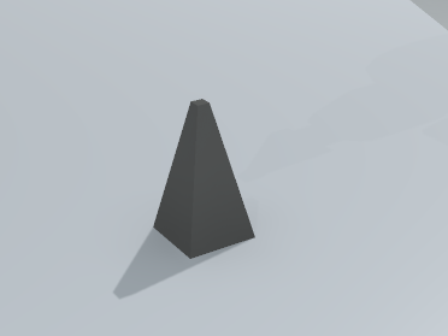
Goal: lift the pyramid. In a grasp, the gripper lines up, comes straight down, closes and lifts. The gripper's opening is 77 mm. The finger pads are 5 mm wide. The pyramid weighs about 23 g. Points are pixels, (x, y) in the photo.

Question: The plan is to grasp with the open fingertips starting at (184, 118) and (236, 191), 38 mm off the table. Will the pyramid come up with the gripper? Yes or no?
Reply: Yes
